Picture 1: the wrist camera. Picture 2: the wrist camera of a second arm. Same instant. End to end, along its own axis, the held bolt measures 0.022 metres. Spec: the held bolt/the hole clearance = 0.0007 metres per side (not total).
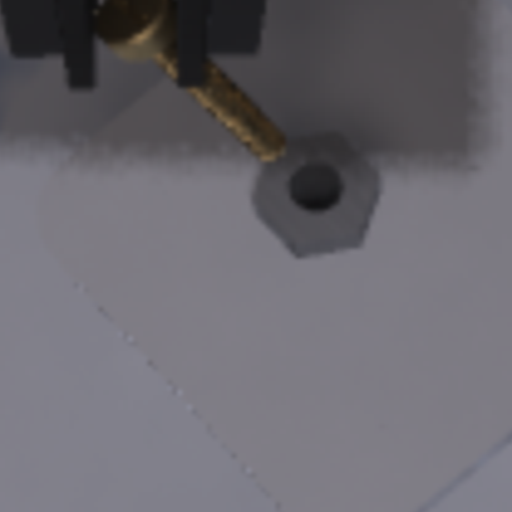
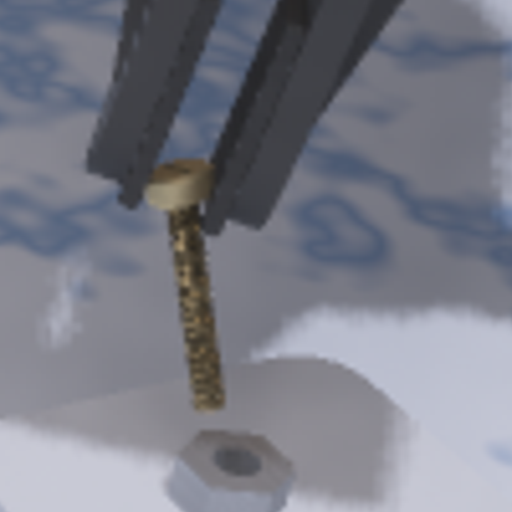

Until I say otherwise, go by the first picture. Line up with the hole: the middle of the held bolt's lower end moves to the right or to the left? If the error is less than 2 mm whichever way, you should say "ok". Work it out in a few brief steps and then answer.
Tip at (270,145), hole at (315,187)
Gap along the axis ≈ 3.3 mm
Pushed straight in, it lands at (273,159)
Its miss has a component of 36.1 px to the left
Scale that way ≈ 12.34 px/mm
Offset = 36.1 / 12.34 = 2.9 mm
Answer: right
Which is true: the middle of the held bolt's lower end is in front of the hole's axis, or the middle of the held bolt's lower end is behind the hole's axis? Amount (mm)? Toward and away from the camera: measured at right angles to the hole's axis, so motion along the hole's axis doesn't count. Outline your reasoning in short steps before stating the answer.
The first picture: tip at (270,145), hole at (315,187)
The second picture: tip at (209,407), hole at (236,461)
Let g be the gap along the axis, d the offset away from the first picture's camera, and s the offset to the right in the first picture
s ≈ -2.9 mm
In the first picture it looks 3.9 mm out along the axis: 0.33 g + 0.94 d + 0.04 s = 3.9
In the second picture it looks 4.0 mm out along the axis: 0.84 g + 0.53 d + 0.12 s = 4.0
Solving: g = 3.2 mm, d = 3.2 mm
Answer: behind, 3.2 mm
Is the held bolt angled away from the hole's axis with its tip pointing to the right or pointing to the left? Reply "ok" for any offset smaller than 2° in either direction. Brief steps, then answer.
Tip at (270,145)
20 mm back along its center line: (143,23)
If it were straight, that would be at (245,43)
The difference has a component of 97.8 px to the left
At about 15.13 px/mm, that's 97.8 / 15.13 = 6.5 mm
Its rear end leans asin(6.5 / 20) = 19° that way, so its tip points to the right
Answer: right
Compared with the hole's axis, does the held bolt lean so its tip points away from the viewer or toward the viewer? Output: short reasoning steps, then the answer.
Tip at (270,145)
20 mm back along its center line: (143,23)
If it were straight, that would be at (245,43)
The difference has a component of 48.0 px away from the viewer
At about 12.82 px/mm, that's 48.0 / 12.82 = 3.7 mm
Its rear end leans asin(3.7 / 20) = 11° that way, so its tip points toward the viewer
Answer: toward
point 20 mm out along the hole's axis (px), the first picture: (301,95)
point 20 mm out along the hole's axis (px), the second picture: (292,264)
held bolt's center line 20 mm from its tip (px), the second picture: (180,191)
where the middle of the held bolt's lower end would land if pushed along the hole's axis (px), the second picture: (201,437)
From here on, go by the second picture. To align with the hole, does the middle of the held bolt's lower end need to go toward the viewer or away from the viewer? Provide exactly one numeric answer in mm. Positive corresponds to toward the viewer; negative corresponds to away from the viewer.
2.4
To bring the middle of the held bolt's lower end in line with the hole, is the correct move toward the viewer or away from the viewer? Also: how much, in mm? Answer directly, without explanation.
toward, 2.4 mm
